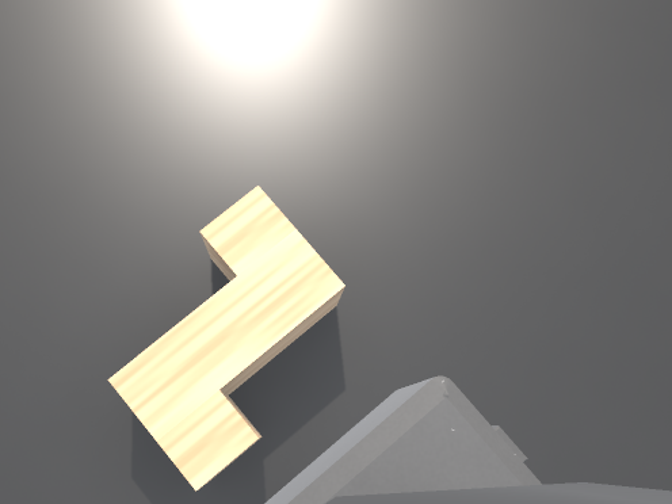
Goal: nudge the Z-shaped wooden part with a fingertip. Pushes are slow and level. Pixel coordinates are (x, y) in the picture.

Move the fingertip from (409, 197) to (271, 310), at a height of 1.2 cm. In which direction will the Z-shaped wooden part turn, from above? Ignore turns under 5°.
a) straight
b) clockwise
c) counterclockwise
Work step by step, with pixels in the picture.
In the picture, it goes mostly left.
The center of mass is at (232, 339).
The push's line passes through the center of mass.
Pushing left, through the center of mass, slides it with almost no turn.
Answer: a
